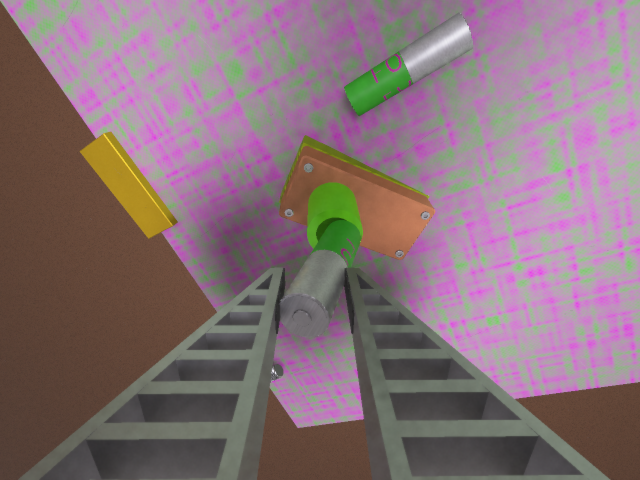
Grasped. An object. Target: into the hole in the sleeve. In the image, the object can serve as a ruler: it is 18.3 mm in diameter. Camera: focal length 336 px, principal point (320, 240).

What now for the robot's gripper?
Tilt the object's rear end 15° right and 9° to the far side, pivoting on its tip. Move the object 4 mm left. Then guide it straight in.
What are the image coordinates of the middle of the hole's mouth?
(335, 234)
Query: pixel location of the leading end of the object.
(343, 236)
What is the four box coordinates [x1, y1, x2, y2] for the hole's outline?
[316, 217, 353, 249]
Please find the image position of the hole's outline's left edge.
(316, 236)
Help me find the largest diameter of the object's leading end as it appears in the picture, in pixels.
36 px
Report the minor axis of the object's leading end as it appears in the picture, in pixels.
32 px
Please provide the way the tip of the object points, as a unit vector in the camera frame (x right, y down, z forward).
[0.27, -0.42, 0.87]
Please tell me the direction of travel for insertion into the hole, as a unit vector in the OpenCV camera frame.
[-0.01, -0.54, 0.84]
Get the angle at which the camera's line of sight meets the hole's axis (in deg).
32°
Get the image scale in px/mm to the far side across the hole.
1.7
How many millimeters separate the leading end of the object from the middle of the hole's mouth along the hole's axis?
3 mm
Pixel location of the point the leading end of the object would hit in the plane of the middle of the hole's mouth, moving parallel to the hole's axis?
(342, 233)
